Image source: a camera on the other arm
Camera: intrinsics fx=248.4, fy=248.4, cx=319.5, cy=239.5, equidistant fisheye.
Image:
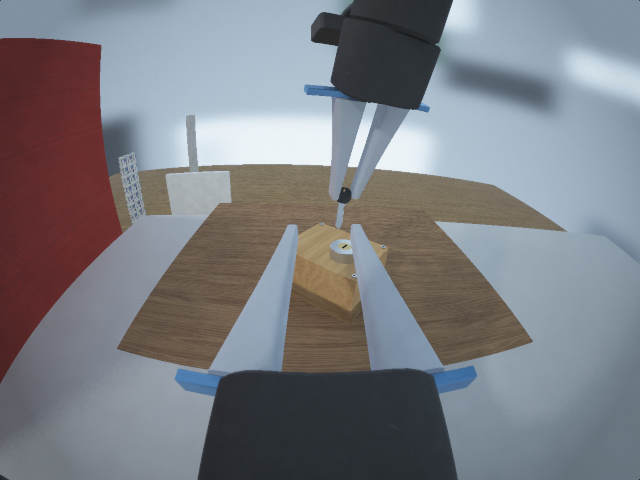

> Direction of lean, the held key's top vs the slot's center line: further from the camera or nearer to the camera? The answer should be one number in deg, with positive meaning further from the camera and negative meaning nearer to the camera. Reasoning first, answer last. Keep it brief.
If it were straight, the held key would be seen about 64° from end-on
It's seen about 81° from end-on
Its top leans 81 - 64 = 17° further from the camera, so its tip points nearer to the camera
So: 17
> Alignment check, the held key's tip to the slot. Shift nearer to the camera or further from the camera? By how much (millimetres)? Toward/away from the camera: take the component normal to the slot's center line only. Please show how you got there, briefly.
Tip at (338, 228), slot at (344, 246)
Gap along the axis ≈ 7.8 mm
Pushed straight in, it lands at (337, 234)
Its miss has a component of 11.3 px further from the camera
Scale that way ≈ 0.44 px/mm
Offset = 11.3 / 0.44 = 25.7 mm
So: nearer, 25.7 mm
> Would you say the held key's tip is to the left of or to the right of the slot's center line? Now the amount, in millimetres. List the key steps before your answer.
Tip at (338, 228), slot at (344, 246)
Gap along the axis ≈ 7.8 mm
Pushed straight in, it lands at (337, 234)
Its miss has a component of 8.5 px to the left
Scale that way ≈ 0.91 px/mm
Offset = 8.5 / 0.91 = 9.3 mm
So: left, 9.3 mm
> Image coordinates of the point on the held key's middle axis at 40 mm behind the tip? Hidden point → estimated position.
(343, 193)
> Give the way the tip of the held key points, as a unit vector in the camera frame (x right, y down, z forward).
[-0.15, 0.96, 0.22]
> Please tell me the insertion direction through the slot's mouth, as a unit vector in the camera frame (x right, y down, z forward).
[-0.06, 0.87, 0.49]
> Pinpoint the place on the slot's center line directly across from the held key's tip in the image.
(345, 239)
